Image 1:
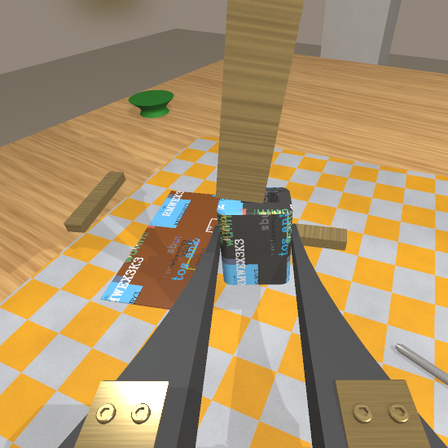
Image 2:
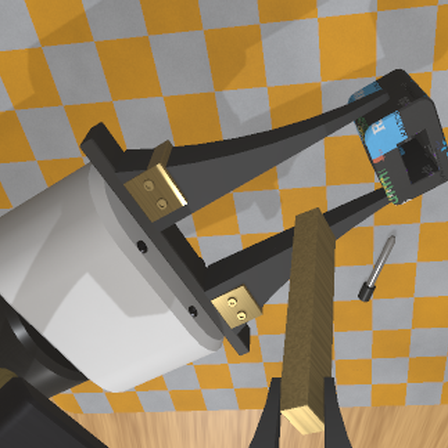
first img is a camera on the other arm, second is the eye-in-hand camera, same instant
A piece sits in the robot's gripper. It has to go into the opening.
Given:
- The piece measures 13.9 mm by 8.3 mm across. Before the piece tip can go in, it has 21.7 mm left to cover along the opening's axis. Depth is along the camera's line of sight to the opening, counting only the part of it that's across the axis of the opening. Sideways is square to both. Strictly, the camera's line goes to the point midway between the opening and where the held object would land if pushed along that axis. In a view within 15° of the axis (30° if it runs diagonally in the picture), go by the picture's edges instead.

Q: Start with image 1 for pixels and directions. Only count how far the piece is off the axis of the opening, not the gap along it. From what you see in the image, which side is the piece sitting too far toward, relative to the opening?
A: The left
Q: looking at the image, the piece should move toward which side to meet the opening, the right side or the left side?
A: the right side
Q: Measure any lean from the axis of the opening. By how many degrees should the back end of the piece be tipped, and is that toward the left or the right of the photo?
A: 8.7°, toward the left.
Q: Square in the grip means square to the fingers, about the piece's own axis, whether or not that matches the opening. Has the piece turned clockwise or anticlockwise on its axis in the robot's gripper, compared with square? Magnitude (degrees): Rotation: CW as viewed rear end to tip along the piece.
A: 25.0° anticlockwise
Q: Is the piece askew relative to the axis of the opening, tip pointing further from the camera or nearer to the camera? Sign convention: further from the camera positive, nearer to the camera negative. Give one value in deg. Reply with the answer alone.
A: 14.4
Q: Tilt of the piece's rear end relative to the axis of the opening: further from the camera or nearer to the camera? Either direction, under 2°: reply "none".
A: nearer
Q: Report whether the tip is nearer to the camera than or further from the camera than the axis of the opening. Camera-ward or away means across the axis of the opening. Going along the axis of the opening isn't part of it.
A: nearer
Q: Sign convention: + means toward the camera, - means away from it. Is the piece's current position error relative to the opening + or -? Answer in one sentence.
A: The error is +.
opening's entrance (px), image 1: (259, 196)
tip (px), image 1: (240, 192)
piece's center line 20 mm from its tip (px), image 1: (248, 132)
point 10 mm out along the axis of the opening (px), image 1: (259, 175)
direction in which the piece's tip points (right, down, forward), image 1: [-0.13, 0.67, 0.73]
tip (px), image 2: (315, 226)
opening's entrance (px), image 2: (418, 157)
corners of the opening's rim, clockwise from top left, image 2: (397, 144), (425, 129), (439, 170), (412, 184)
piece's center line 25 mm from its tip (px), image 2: (312, 280)
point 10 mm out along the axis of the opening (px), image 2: (426, 168)
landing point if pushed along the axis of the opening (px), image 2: (309, 199)
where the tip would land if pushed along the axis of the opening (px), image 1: (243, 250)
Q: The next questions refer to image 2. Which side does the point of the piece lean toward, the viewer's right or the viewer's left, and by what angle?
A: The viewer's right, 14.0°
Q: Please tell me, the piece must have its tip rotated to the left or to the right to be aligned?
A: To the left.
